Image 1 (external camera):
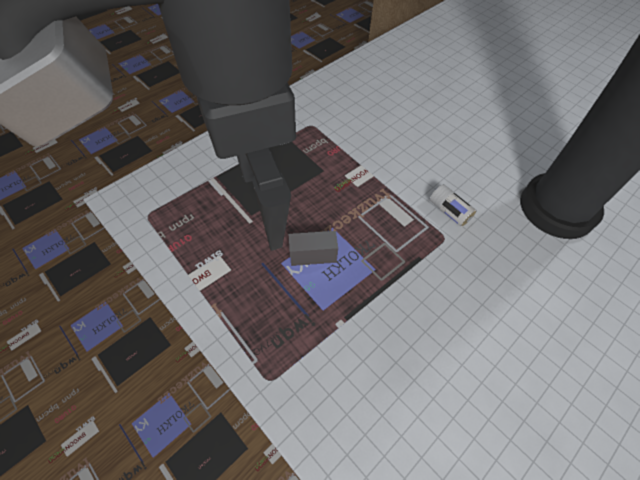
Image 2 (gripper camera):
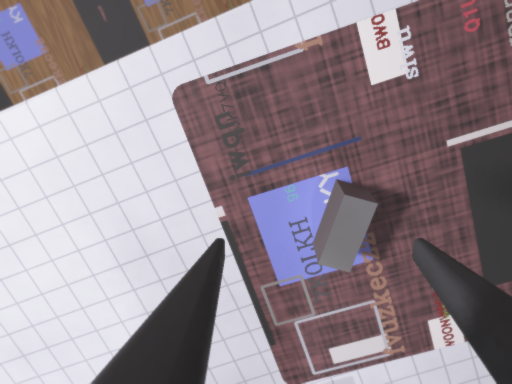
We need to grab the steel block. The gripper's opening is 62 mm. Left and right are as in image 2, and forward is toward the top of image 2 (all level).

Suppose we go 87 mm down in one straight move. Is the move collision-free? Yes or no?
Yes
